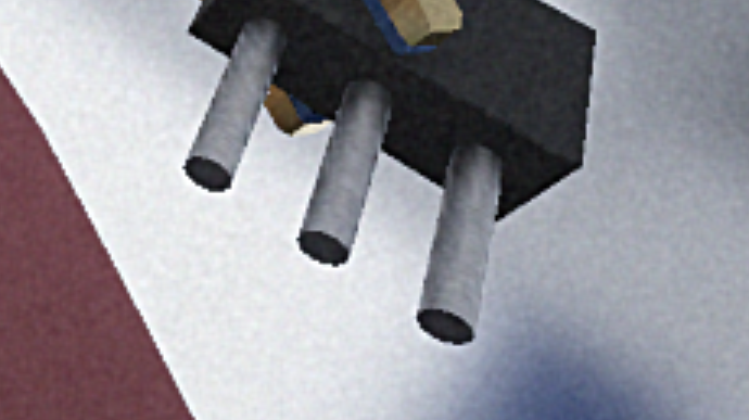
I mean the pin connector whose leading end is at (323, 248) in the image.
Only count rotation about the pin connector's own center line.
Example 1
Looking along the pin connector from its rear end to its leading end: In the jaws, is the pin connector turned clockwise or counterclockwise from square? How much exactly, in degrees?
clockwise, 5 degrees
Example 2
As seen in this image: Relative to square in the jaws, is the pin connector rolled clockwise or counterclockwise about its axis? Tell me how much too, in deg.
counterclockwise, 5 degrees
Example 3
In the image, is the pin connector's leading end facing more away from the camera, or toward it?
toward
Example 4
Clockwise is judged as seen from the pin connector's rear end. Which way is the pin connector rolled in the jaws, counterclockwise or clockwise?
clockwise
